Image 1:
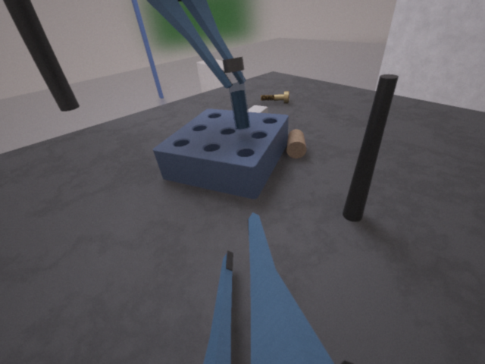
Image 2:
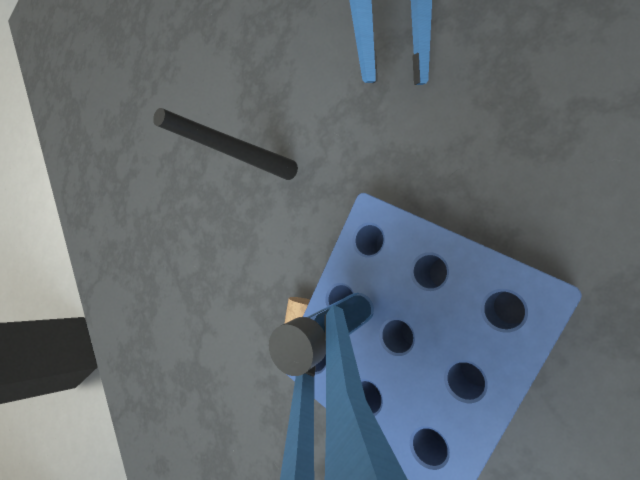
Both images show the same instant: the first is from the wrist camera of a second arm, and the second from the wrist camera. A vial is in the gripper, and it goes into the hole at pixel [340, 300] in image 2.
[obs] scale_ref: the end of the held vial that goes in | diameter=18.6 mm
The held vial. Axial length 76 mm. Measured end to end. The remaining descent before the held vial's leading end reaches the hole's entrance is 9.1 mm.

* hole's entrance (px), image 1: (259, 134)
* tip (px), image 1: (243, 128)
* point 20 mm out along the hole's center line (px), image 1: (258, 118)
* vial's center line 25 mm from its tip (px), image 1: (239, 107)
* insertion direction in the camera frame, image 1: [0.09, 0.80, 0.60]
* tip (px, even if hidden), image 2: (359, 307)
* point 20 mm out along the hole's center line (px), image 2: (323, 301)
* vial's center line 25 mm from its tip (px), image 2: (341, 318)
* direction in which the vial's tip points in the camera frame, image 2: [0.48, -0.09, 0.87]
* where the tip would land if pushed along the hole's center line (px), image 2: (366, 306)
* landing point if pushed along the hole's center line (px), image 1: (243, 134)
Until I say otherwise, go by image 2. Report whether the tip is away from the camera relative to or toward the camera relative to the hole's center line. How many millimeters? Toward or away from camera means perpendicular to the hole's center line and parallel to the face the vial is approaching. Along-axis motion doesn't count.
toward, 18.1 mm
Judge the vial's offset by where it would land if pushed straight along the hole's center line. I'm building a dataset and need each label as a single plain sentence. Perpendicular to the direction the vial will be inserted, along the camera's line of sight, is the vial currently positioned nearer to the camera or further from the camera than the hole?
It is positioned nearer to the camera.
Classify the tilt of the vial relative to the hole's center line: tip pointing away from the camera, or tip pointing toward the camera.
away
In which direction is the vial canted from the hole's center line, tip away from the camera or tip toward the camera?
away
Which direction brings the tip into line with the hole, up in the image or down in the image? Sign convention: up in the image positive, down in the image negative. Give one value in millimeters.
5.8
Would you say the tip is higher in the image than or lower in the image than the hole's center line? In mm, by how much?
lower, 5.8 mm
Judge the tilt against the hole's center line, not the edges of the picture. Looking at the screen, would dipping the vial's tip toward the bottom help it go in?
Yes
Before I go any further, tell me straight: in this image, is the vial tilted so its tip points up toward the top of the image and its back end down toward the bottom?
Yes
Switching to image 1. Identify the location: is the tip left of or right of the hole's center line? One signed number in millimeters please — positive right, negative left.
-18.9
